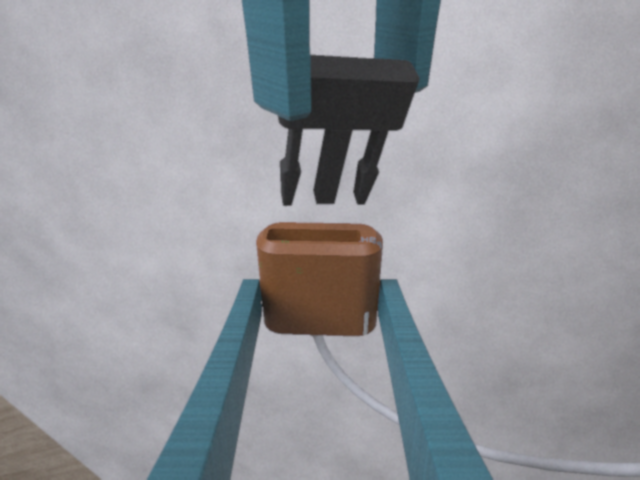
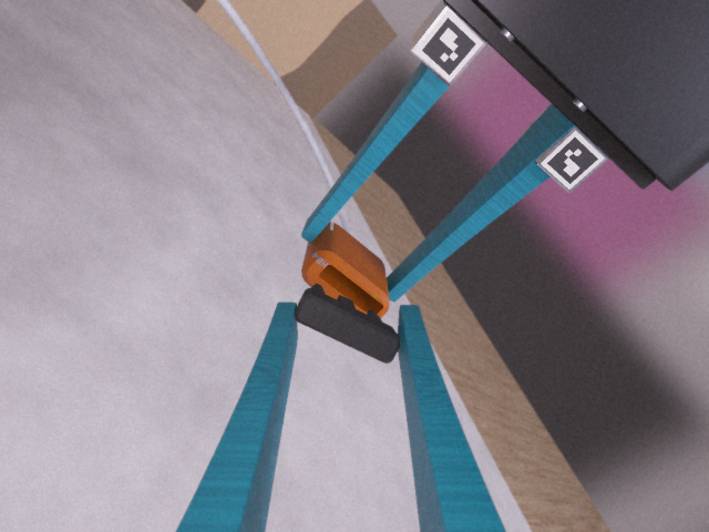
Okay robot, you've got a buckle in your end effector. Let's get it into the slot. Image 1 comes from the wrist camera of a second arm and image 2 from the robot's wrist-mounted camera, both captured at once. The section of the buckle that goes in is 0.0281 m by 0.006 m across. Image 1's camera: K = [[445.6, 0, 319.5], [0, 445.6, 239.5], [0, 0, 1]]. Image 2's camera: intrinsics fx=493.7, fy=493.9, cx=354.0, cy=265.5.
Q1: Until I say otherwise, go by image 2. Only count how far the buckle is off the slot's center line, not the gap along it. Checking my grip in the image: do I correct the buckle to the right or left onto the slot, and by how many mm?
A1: Right, 3.4 mm
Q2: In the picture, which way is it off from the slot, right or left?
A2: left
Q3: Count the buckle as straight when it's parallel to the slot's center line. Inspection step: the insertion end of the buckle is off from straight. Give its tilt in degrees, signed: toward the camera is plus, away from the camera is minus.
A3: -20°
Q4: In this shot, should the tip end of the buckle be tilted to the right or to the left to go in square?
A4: It should be tilted to the right.
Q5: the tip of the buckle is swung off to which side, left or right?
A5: left
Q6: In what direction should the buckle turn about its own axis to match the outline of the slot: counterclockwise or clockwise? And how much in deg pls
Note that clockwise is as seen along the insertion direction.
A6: 14° clockwise
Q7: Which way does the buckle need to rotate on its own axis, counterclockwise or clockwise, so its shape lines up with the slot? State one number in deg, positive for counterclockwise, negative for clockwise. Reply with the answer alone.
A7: -14
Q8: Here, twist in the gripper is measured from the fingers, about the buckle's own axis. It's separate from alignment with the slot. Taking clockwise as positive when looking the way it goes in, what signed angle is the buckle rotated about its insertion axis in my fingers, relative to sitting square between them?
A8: 25°
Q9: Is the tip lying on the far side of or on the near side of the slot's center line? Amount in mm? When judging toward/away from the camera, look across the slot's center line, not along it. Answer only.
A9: 0.5 mm to the near side
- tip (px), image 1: [323, 198]
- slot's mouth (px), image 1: [313, 235]
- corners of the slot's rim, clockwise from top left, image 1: [268, 228], [360, 230], [361, 242], [265, 240]
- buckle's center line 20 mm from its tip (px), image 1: [335, 145]
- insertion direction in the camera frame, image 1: [0.01, 0.85, 0.53]
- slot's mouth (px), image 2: [351, 291]
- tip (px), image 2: [342, 304]
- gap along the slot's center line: 12.0 mm
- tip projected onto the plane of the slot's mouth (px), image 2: [343, 289]
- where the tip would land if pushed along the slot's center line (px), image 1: [323, 232]
